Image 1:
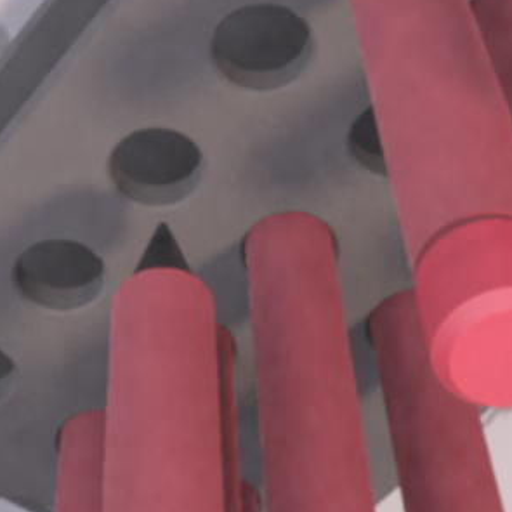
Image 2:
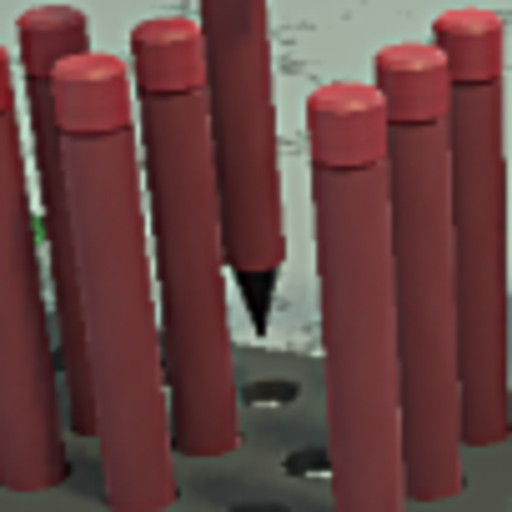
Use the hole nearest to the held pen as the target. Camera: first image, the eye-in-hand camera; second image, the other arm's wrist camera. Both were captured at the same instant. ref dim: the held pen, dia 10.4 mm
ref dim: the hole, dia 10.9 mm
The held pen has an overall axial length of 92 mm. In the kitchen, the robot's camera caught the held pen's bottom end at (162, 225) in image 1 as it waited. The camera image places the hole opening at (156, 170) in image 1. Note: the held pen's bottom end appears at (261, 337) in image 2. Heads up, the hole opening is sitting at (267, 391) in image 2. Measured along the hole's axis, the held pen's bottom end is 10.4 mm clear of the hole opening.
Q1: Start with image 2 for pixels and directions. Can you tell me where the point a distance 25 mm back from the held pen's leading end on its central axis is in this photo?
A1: (249, 196)

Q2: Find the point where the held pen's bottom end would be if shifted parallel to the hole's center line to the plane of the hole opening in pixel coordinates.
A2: (266, 393)

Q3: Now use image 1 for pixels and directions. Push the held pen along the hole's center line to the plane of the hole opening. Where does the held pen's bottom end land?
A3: (162, 172)

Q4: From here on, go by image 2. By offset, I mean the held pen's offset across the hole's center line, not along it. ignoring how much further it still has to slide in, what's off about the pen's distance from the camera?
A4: it's too close

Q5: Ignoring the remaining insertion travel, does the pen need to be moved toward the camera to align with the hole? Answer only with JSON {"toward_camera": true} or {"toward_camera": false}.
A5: {"toward_camera": false}

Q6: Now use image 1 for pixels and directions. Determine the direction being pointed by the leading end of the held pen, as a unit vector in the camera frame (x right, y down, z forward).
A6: [0.00, -0.54, 0.84]

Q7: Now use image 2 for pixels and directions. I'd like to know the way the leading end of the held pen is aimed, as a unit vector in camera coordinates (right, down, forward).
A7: [0.01, 0.87, 0.49]

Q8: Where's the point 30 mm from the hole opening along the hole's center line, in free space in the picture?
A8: (252, 226)
